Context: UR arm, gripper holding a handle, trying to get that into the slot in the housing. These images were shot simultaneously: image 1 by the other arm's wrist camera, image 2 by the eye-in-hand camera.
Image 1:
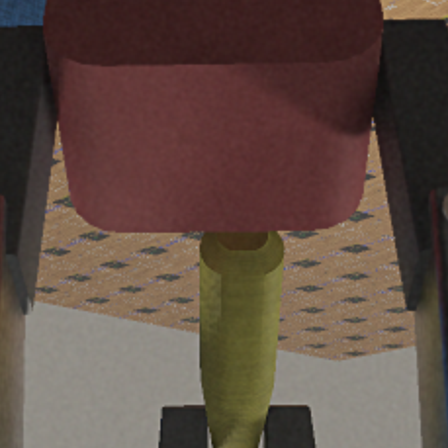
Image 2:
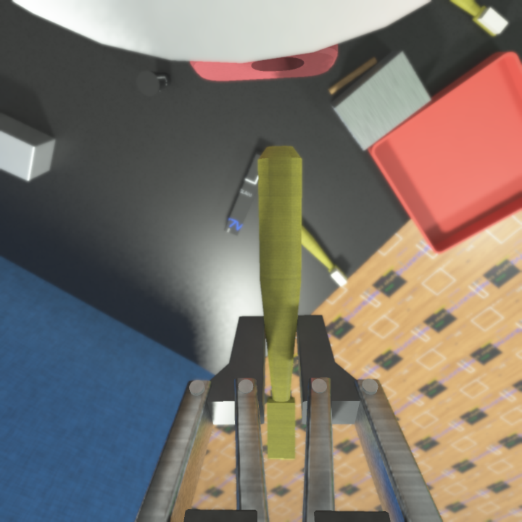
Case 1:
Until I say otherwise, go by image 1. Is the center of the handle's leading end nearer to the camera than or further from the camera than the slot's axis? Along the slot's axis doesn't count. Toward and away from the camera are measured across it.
further
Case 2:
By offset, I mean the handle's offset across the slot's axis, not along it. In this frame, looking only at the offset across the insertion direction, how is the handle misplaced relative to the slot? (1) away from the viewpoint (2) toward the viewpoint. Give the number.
1
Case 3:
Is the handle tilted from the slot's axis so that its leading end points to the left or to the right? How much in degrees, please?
right, 1 deg
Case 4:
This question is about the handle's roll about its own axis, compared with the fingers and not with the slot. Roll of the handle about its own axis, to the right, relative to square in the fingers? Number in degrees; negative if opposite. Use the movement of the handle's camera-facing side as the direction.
0
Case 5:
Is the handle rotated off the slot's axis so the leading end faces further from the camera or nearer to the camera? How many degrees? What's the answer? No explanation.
further, 1 deg
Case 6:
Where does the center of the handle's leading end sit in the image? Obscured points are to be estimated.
(242, 233)
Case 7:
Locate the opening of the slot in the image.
(243, 180)
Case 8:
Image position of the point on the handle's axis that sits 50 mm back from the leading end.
(237, 385)
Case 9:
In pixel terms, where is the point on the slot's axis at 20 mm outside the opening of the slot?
(243, 255)
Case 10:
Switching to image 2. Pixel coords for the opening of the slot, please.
(277, 64)
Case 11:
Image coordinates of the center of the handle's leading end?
(279, 147)
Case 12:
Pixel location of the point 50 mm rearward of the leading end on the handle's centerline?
(280, 288)
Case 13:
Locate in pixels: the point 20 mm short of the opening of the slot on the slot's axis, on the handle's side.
(279, 132)
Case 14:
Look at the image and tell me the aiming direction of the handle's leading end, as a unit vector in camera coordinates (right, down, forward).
[-0.02, -0.98, -0.18]
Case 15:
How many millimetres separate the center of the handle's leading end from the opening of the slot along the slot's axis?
23.9 mm
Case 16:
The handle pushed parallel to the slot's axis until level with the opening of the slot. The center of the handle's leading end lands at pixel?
(277, 71)
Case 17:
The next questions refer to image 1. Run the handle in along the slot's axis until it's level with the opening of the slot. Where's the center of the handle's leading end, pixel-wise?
(242, 144)
